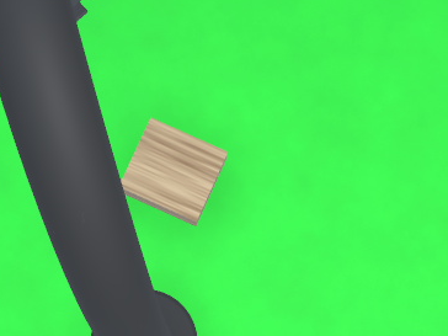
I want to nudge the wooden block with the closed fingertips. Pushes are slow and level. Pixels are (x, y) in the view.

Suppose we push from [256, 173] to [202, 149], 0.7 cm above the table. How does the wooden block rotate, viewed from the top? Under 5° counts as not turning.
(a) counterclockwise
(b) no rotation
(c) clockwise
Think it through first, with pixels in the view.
In the view, it goes mostly left.
The center of mass is at [173, 173].
The push's line passes above the center of mass.
Pushing left, above the center of mass, turns it counterclockwise.
Answer: a
